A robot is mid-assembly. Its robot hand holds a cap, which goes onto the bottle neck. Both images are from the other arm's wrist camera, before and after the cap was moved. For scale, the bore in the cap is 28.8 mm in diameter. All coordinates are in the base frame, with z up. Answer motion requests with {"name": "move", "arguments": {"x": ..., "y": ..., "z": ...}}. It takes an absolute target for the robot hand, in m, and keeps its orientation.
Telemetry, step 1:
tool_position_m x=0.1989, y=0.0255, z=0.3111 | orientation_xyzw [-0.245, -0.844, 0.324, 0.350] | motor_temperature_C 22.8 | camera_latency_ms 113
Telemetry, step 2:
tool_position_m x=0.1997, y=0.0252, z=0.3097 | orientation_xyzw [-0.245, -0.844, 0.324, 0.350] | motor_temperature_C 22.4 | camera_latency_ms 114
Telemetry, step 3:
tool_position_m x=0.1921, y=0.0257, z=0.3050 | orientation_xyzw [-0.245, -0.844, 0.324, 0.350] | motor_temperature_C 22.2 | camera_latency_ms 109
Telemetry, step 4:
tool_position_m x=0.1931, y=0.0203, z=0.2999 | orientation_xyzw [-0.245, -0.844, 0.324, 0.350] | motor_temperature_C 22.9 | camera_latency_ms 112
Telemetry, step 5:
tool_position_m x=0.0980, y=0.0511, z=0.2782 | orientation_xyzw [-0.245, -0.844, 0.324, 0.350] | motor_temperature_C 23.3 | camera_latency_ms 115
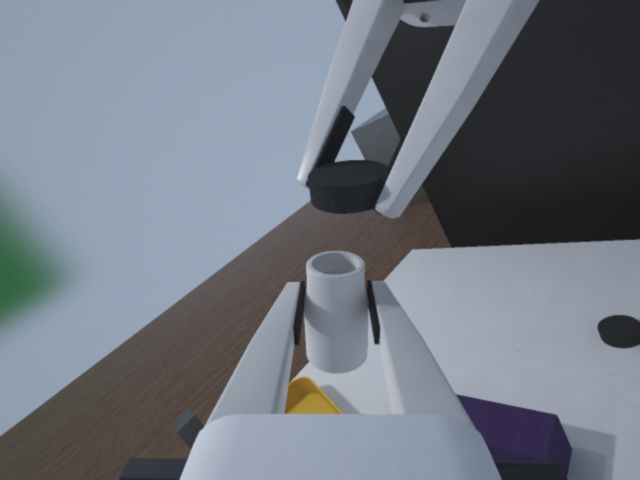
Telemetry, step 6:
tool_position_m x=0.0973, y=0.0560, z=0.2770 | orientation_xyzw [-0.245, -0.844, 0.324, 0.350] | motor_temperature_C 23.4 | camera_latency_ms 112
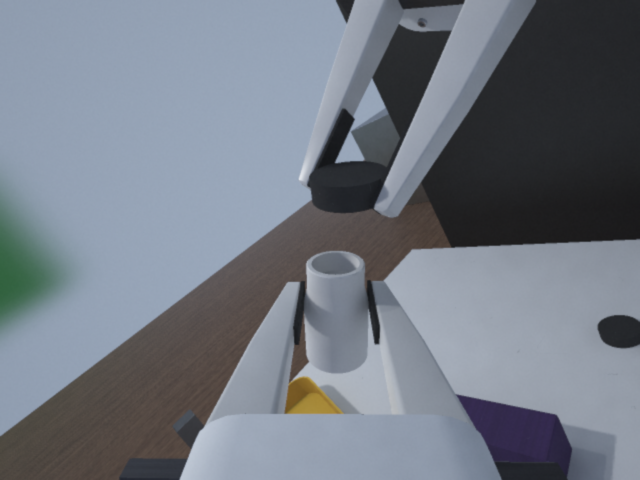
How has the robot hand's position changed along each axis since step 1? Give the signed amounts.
x=-0.1016, y=0.0305, z=-0.0341
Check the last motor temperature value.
23.4 C
